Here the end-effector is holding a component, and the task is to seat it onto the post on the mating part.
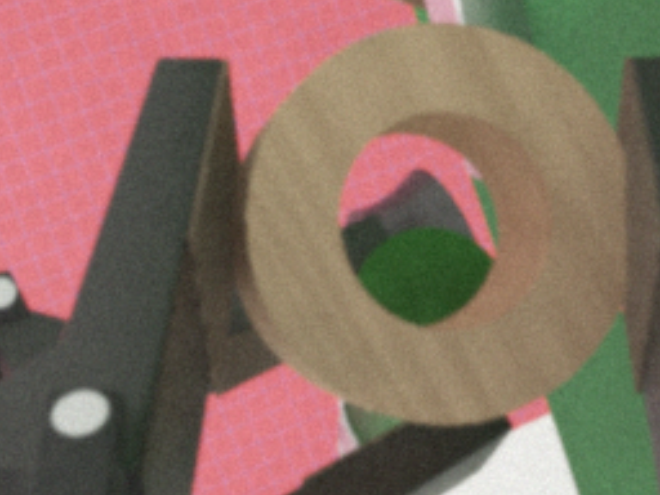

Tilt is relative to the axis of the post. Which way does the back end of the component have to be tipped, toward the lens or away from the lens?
Away from the lens
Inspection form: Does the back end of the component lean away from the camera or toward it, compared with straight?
The back end leans 17° toward the camera.
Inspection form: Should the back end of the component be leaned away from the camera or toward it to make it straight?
The back end should be leaned 17° away from the camera.
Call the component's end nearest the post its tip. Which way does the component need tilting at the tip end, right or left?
Right
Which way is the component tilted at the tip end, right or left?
Left
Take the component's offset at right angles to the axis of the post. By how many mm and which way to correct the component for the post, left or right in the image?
5.1 mm right
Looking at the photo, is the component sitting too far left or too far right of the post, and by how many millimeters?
Too far left, 5.1 mm
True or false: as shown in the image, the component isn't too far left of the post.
False
